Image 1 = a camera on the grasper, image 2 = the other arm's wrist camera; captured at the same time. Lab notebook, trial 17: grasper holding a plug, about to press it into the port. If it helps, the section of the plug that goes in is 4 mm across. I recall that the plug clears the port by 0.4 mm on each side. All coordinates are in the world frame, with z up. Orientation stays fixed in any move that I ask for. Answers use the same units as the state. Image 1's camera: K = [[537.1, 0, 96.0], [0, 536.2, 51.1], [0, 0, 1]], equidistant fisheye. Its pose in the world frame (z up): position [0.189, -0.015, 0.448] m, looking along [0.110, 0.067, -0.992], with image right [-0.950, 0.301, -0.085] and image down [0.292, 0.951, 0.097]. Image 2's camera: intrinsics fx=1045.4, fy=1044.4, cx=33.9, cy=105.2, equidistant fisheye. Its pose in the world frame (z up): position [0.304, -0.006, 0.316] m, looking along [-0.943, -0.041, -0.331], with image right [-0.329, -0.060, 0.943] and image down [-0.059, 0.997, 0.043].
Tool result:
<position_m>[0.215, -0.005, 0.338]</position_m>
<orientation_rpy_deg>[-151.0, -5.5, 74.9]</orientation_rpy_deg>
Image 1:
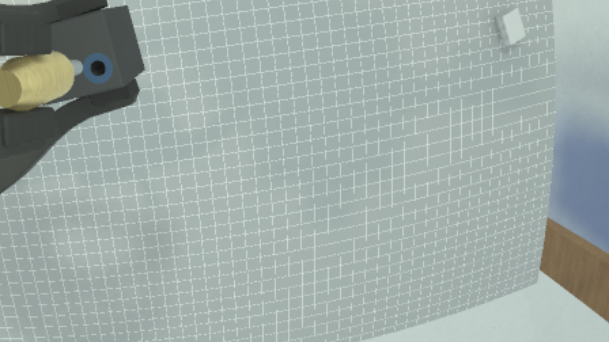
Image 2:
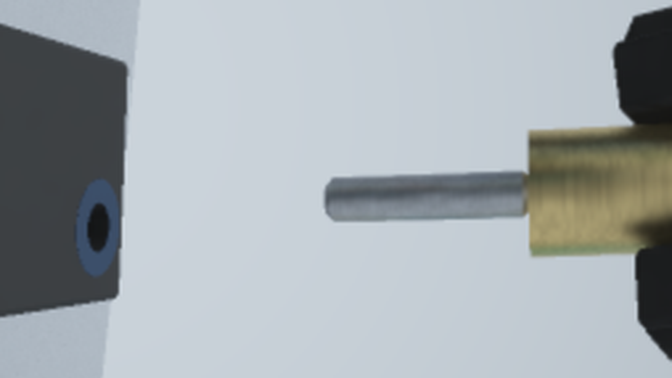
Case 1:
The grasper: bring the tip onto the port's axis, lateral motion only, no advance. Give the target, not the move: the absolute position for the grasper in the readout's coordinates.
[0.216, -0.002, 0.338]
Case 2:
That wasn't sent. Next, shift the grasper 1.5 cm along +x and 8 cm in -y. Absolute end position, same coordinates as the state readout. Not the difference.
[0.230, -0.085, 0.338]
